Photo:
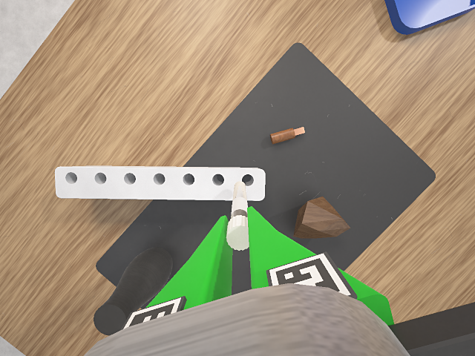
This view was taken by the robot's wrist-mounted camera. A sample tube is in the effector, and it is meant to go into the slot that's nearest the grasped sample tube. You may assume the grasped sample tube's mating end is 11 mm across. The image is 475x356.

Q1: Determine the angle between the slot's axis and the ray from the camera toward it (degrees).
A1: 5
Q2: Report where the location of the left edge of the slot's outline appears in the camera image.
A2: [241, 180]
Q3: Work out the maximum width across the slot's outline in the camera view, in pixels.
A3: 12
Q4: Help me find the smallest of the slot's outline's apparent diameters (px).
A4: 12
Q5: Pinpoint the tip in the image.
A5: [239, 186]
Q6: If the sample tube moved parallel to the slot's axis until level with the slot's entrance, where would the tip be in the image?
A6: [239, 185]
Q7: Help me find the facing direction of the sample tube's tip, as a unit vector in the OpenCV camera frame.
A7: [0.01, -0.22, 0.98]
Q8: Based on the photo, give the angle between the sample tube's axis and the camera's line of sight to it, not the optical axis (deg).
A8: 15
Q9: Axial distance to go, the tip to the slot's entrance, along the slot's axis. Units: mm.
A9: Unclear when looking along the axis: about 8 to 31 mm. A side view would settle it.
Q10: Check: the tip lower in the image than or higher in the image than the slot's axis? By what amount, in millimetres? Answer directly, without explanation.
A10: 5.1 mm lower
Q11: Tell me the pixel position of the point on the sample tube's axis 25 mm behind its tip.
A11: [239, 194]
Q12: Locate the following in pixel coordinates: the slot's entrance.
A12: [247, 180]
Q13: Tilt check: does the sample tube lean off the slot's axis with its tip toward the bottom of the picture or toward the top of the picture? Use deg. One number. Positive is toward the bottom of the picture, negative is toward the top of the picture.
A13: -8
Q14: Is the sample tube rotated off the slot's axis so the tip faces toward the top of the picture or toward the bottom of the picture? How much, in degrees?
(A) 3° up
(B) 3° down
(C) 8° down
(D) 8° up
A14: D
